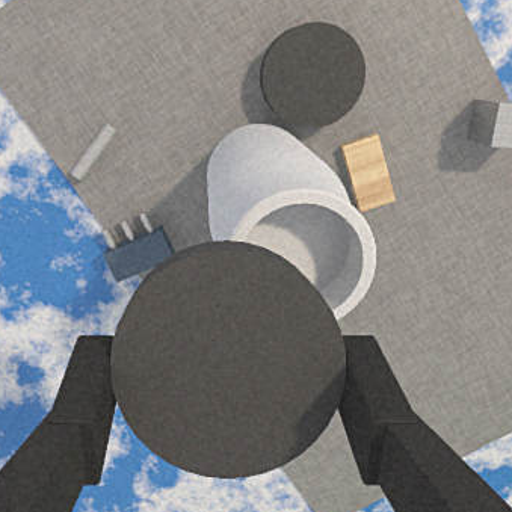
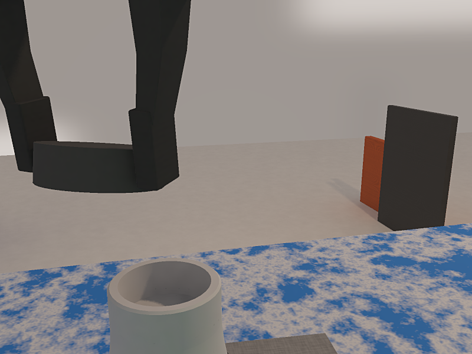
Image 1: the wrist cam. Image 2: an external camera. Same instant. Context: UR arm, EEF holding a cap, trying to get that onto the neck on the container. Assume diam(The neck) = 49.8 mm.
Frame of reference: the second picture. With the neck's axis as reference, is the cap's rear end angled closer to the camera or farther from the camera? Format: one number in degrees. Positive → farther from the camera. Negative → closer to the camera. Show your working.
If it were straight, the cap would be seen about 75° from end-on
It's seen about 83° from end-on
Its rear end leans 83 - 75 = 8° farther from the camera, so its leading end points closer to the camera
Answer: 8
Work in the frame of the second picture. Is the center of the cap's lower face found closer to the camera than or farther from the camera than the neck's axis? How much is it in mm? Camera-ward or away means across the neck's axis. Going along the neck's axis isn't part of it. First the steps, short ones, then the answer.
The second picture: leading end at (101, 184), neck at (165, 281)
The first picture: leading end at (225, 343), neck at (301, 263)
Let g be the gap along the axis, d the offset away from the second picture's camera, and s the offset to the right in the second picture
s ≈ -24.4 mm
In the second picture it looks 42.8 mm out along the axis: 0.88 g + 0.47 d + 0.03 s = 42.8
In the first picture it looks 10.4 mm out along the axis: 0.39 g - 0.9 d - 0.18 s = 10.4
Solving: g = 43.1 mm, d = 12.0 mm
Answer: 12.0 mm farther
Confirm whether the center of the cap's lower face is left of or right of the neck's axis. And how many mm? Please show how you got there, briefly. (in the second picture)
Leading end at (101, 184), neck at (165, 281)
Gap along the axis ≈ 43.2 mm
Pushed straight on, it lands at (108, 275)
Its miss has a component of 56.0 px left
Scale that way ≈ 2.29 px/mm
Offset = 56.0 / 2.29 = 24.5 mm
Answer: 24.5 mm left
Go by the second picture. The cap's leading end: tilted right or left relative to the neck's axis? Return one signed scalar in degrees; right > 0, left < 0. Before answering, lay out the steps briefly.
Leading end at (101, 184)
10 mm back along its center line: (101, 160)
If it were straight, that would be at (99, 161)
The difference has a component of 2.5 px right
At about 2.45 px/mm, that's 2.5 / 2.45 = 1.0 mm
Its rear end leans asin(1.0 / 10) = 6° that way, so its leading end points left
Answer: -6
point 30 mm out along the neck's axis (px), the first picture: (319, 301)
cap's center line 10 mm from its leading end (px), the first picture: (226, 357)
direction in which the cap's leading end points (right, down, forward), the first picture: [0.01, -0.10, 0.99]
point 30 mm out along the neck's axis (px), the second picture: (162, 217)
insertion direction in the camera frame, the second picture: [0.00, 0.97, 0.26]
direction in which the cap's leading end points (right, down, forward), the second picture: [-0.06, 0.99, 0.10]
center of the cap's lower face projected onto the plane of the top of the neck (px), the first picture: (220, 279)
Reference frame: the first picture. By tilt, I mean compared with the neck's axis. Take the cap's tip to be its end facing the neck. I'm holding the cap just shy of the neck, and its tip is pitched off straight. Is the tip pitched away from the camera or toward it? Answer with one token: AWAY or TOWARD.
AWAY
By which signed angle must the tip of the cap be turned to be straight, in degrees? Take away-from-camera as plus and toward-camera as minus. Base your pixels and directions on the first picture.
-10°
